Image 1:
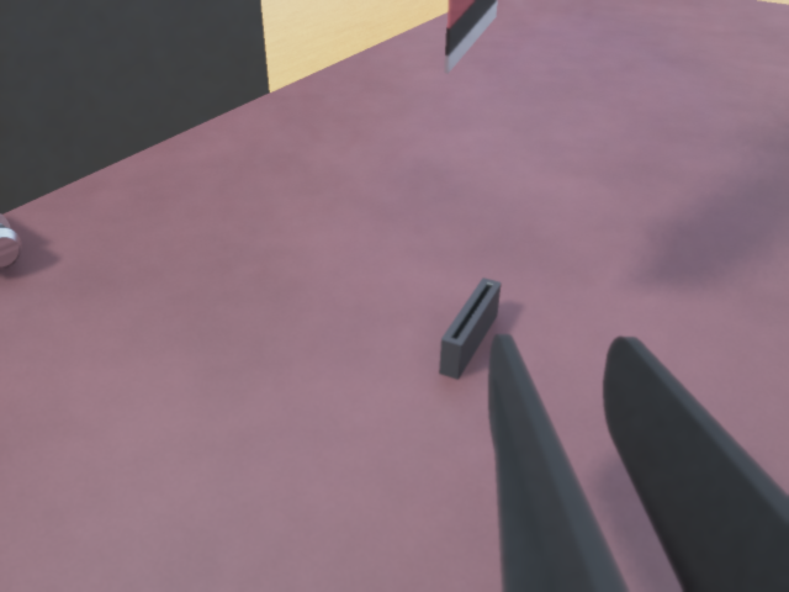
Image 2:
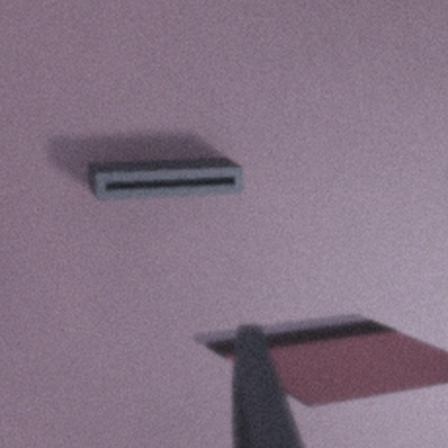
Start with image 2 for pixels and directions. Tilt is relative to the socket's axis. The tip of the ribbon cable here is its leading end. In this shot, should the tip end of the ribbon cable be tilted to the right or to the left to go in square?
It should be tilted to the right.

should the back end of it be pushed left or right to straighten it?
left

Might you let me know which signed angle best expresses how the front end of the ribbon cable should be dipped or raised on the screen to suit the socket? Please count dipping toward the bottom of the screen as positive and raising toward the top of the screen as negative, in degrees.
-4.5°

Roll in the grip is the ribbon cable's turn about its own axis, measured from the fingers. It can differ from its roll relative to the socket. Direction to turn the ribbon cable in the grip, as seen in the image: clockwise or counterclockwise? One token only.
clockwise

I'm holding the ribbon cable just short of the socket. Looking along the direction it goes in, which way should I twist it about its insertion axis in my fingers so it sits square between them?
Clockwise

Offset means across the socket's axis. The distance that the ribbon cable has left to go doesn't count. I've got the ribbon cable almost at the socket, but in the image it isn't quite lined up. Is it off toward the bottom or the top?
bottom
